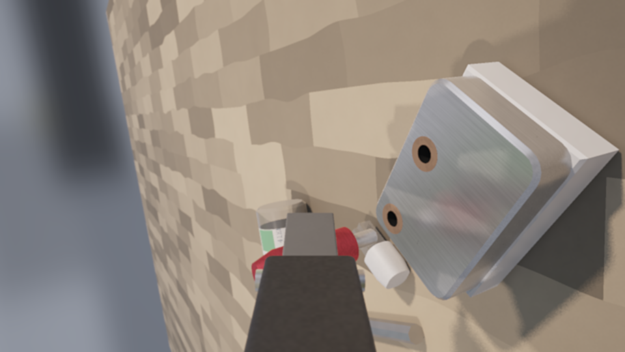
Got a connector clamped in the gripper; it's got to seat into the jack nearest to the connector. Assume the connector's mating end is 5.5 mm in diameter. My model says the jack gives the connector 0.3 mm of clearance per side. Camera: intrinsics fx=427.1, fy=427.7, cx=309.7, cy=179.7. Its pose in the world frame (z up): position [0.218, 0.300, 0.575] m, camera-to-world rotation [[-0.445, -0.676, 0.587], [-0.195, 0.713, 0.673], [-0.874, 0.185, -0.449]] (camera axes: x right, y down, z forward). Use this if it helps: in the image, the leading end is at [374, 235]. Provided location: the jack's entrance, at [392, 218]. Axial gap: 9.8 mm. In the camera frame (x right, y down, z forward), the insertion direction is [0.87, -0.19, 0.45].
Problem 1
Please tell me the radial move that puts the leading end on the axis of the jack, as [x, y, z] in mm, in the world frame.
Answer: [3.6, -1.7, 0.0]
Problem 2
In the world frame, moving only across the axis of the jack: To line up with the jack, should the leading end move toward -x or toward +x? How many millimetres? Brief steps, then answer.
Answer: Move toward the bottom of the picture ≈ -3.9 mm, along [-0.85, 0.52, 0.00]
Move away from the viewer ≈ 0.4 mm, along [0.52, 0.85, 0.00]
x: -3.9 × -0.85 + 0.4 × 0.52 = 3.5 mm
=> 3.5 mm +x
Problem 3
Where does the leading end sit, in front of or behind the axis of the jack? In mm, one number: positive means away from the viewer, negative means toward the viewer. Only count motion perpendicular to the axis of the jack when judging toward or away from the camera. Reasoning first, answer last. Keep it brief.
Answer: Leading end at [374, 235], jack at [392, 218]
Gap along the axis ≈ 9.8 mm
Pushed straight in, it lands at [396, 229]
Its miss has a component of 0.6 px toward the viewer
Scale that way ≈ 1.64 px/mm
Offset = 0.6 / 1.64 = 0.4 mm
=> -0.4
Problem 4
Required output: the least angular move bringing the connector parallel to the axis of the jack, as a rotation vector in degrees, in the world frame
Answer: [1, 1, 0]
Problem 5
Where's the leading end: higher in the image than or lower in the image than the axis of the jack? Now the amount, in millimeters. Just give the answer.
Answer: 3.9 mm lower
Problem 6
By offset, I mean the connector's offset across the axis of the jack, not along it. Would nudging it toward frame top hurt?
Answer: No
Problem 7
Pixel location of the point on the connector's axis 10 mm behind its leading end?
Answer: [350, 243]
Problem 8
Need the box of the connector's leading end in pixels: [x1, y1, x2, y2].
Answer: [370, 230, 377, 240]
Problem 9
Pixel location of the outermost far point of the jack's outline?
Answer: [387, 220]
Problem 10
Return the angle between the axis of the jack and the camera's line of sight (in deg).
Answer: 54
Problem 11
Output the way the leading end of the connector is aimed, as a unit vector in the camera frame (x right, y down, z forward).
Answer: [0.87, -0.21, 0.45]
